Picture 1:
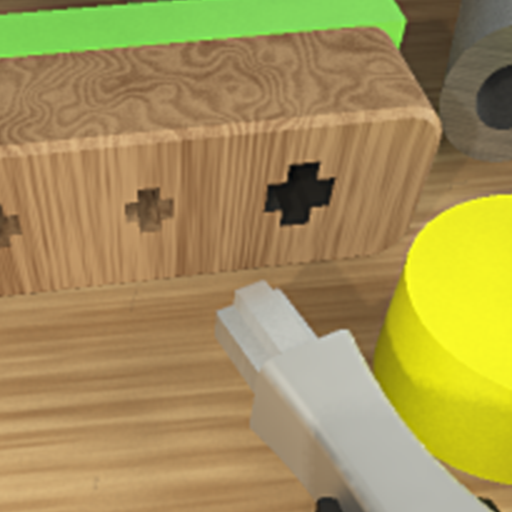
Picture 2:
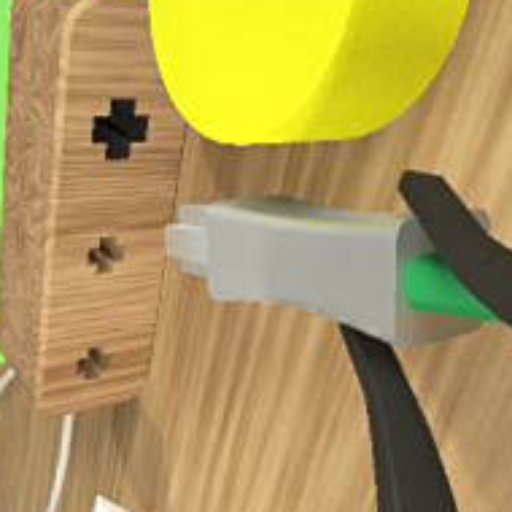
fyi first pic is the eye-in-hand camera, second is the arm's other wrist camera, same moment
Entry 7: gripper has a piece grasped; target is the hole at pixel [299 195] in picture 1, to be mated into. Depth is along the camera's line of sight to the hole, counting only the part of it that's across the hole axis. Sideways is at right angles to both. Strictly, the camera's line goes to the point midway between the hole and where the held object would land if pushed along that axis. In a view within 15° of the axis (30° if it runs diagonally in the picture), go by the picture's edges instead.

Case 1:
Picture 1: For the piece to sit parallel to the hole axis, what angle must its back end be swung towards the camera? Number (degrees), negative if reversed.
9
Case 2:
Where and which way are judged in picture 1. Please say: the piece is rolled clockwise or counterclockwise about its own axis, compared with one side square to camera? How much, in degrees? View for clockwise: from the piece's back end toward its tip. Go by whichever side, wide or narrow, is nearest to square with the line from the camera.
Clockwise, 30°
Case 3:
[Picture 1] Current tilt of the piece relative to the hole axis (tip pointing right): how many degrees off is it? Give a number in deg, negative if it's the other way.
-16
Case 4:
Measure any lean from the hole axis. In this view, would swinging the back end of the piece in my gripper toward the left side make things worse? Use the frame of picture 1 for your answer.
No
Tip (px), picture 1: (245, 310)
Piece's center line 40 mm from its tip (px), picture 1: (365, 475)
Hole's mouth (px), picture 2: (120, 129)
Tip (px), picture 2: (190, 236)
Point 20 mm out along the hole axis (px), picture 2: (168, 158)
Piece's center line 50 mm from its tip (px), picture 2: (391, 269)
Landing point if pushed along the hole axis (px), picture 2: (133, 195)
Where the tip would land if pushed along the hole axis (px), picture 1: (220, 227)
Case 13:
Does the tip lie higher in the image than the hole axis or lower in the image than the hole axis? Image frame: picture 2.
Lower
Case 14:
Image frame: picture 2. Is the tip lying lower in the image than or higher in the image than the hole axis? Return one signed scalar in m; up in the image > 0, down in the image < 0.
-0.0103
